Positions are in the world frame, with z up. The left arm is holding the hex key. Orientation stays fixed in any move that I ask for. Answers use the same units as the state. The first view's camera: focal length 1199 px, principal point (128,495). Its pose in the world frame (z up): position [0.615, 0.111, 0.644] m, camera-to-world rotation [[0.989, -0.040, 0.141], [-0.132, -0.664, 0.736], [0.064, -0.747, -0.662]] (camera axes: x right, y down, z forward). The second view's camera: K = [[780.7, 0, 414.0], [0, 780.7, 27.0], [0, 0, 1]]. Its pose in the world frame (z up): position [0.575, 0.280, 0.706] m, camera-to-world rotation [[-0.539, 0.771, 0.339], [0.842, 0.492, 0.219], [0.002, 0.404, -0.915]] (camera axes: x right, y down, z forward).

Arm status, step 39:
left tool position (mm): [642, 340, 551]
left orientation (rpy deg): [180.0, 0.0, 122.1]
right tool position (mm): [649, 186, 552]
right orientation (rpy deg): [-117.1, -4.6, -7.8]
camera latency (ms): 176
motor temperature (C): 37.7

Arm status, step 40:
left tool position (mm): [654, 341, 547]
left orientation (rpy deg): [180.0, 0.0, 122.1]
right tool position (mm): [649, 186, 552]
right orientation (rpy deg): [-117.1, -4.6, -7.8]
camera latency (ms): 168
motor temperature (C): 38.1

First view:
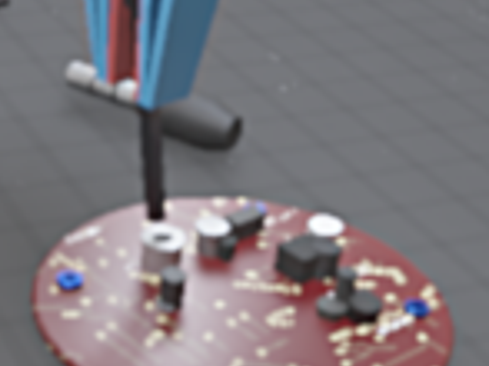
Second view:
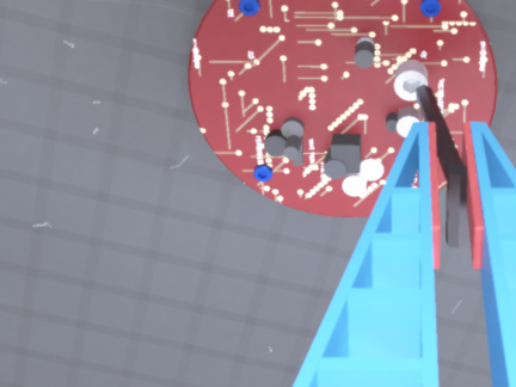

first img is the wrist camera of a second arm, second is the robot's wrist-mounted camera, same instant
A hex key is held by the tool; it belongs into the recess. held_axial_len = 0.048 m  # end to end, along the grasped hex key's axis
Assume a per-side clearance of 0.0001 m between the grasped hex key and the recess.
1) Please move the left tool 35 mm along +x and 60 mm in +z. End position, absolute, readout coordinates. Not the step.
[689, 341, 607]
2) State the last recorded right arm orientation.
[-117.1, -4.6, -7.8]
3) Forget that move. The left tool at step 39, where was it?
[642, 340, 551]
